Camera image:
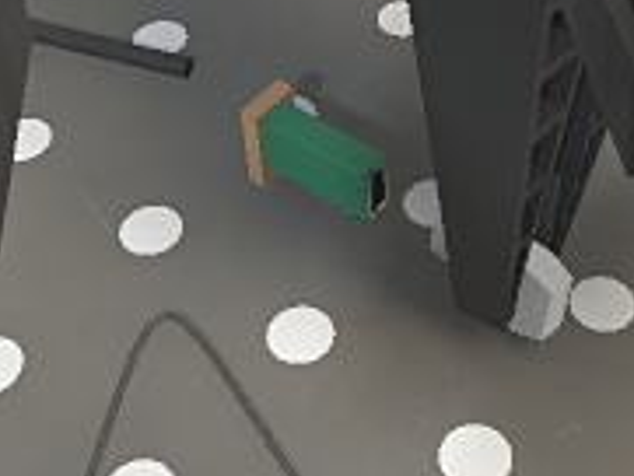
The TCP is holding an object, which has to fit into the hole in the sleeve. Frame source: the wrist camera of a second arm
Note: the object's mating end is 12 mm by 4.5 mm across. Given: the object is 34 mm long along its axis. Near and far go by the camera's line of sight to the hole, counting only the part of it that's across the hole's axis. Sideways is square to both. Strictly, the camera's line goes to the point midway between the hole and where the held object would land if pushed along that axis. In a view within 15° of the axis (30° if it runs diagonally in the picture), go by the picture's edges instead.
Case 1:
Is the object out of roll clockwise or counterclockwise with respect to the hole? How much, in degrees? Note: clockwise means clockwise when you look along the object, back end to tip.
Can't tell exactly from this view: probably between 32 degrees clockwise and 1 degree clockwise. I'd look again from closer, or from another side.
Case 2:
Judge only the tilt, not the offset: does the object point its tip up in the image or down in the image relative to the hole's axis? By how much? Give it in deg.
6 degrees up
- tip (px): [438, 224]
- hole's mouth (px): [377, 189]
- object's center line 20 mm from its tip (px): [505, 273]
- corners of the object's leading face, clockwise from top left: [436, 208], [449, 200], [441, 240], [428, 248]
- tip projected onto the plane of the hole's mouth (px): [377, 190]
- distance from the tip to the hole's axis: 0.2 mm
